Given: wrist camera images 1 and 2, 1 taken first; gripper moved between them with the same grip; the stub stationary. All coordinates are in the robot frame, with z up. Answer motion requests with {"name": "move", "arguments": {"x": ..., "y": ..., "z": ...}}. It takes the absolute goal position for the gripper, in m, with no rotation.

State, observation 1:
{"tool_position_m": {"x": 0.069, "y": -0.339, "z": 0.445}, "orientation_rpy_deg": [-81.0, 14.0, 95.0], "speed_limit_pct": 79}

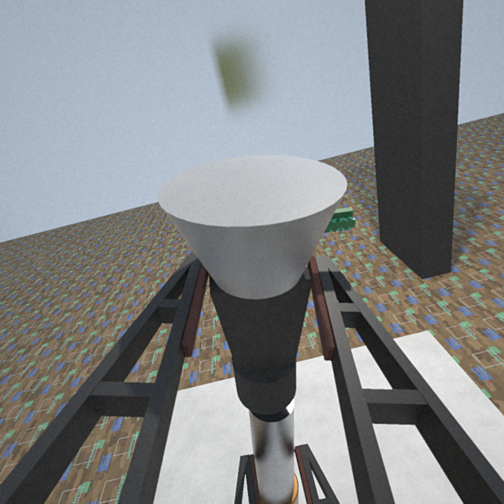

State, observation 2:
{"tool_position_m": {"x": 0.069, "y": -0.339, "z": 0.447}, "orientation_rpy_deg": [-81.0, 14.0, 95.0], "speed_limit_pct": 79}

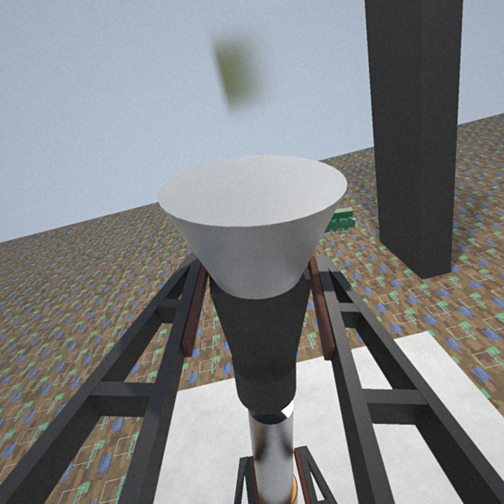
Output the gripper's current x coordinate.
0.069 m
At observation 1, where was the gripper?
{"x": 0.069, "y": -0.339, "z": 0.445}
